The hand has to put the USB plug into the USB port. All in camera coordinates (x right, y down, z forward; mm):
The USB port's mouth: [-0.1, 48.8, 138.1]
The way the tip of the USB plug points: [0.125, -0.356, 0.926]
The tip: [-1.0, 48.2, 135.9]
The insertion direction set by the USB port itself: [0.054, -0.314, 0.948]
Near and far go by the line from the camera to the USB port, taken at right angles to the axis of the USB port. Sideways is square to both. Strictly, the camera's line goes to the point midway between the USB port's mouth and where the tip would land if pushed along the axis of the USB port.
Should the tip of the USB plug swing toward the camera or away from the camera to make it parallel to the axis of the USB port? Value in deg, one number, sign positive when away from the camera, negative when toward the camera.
3
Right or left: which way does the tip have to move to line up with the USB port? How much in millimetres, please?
right, 1 mm
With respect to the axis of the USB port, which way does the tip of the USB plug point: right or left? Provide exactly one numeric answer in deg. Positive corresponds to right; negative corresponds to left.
4
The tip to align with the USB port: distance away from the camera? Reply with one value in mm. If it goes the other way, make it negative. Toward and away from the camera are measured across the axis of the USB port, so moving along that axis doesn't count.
1
